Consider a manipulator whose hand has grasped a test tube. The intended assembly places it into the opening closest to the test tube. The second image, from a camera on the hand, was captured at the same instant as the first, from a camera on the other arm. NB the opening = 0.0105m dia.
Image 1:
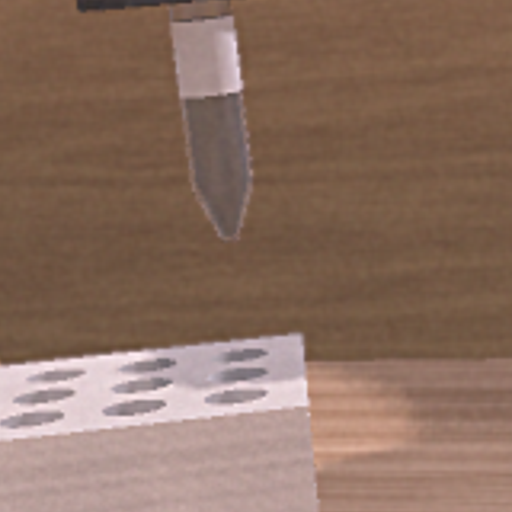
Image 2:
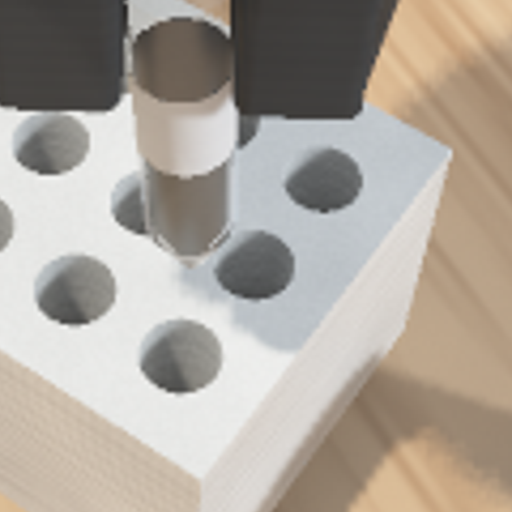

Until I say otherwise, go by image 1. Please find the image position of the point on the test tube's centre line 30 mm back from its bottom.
(206, 54)
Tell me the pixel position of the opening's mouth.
(235, 396)
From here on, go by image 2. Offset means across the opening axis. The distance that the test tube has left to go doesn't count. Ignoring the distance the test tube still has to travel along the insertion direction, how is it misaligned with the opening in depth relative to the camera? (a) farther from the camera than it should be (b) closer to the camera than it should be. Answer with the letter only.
b
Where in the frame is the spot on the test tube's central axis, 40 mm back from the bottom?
(180, 30)
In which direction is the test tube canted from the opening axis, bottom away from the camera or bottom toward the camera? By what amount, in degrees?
away, 1°
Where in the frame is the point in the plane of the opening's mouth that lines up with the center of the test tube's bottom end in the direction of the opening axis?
(186, 367)
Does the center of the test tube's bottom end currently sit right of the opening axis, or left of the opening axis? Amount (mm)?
right, 1 mm
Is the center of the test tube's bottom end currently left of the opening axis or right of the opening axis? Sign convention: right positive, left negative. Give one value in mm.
1
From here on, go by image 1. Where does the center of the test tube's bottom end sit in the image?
(229, 240)
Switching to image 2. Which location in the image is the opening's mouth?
(180, 355)
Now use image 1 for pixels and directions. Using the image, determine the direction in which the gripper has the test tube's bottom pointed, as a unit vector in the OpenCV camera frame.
[0.12, 0.99, 0.08]
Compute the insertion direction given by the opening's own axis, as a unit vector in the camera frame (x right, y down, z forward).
[0.09, 1.00, 0.03]
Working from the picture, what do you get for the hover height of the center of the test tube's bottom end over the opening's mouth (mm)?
25 mm
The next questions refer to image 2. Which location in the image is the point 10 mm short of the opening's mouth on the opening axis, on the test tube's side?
(182, 315)
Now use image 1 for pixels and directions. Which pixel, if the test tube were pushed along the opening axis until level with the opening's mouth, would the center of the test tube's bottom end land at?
(244, 396)
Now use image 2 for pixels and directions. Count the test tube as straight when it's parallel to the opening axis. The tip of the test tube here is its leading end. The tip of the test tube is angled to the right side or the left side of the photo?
It is angled to the right side.
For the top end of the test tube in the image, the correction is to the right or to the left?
right
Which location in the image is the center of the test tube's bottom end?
(191, 258)
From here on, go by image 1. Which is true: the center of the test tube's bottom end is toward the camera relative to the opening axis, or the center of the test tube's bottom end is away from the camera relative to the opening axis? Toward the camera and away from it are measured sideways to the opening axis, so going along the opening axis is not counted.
toward
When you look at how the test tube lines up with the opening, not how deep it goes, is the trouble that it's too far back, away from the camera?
No
